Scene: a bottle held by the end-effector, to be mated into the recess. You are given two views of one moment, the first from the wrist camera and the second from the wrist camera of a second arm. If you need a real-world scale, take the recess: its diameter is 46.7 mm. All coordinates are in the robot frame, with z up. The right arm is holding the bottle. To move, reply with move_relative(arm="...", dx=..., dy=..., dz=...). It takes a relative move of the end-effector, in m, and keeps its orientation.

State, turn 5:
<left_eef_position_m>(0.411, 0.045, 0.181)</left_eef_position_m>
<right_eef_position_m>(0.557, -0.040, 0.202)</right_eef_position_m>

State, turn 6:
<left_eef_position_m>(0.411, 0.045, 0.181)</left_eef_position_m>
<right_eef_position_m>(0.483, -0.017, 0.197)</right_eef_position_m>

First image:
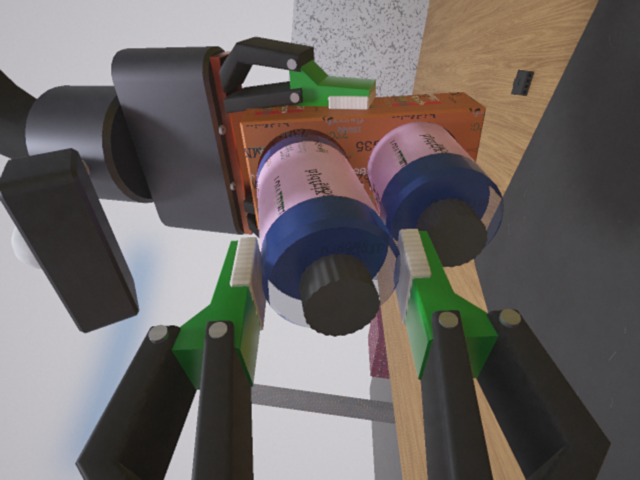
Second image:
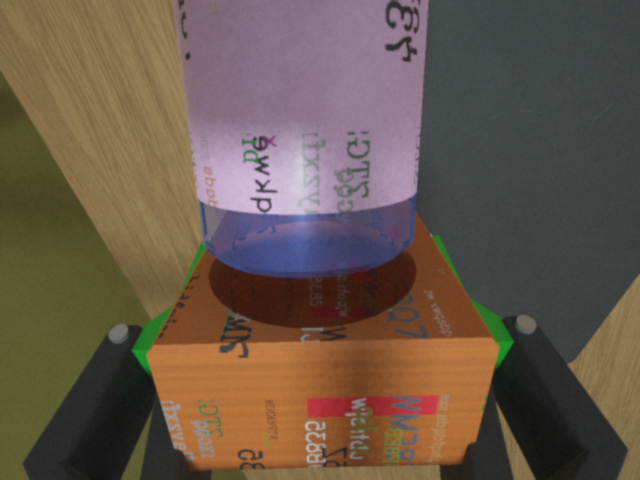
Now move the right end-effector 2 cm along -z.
move_relative(arm="right", dx=0.000, dy=0.000, dz=-0.020)
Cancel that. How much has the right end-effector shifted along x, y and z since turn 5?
(-0.074, 0.023, -0.005)
